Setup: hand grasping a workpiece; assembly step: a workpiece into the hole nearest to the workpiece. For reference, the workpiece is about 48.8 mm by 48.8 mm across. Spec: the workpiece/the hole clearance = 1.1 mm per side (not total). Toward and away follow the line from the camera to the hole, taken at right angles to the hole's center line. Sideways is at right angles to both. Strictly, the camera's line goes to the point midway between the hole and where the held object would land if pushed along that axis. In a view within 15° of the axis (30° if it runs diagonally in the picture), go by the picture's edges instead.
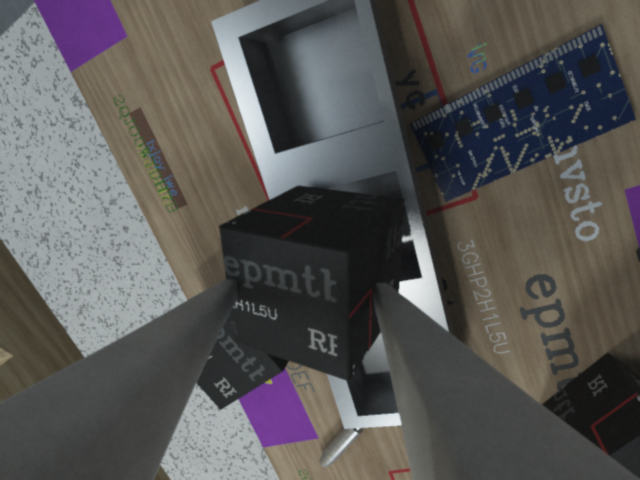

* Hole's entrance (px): [355, 238]
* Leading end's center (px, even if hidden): [348, 244]
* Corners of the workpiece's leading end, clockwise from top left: [299, 186], [403, 199], [398, 302], [304, 280]
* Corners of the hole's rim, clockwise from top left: [288, 198], [396, 170], [422, 278], [319, 296]
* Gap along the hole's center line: 10.0 mm
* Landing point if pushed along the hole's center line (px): [352, 237]

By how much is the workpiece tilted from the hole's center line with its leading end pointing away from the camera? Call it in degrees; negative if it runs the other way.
-11

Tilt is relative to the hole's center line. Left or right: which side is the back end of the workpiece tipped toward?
Left

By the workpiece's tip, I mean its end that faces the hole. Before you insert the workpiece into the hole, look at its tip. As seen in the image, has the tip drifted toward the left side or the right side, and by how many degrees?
The right side, 11 degrees

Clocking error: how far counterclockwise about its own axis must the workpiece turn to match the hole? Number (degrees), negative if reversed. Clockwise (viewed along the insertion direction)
17

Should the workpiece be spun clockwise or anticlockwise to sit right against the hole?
anticlockwise
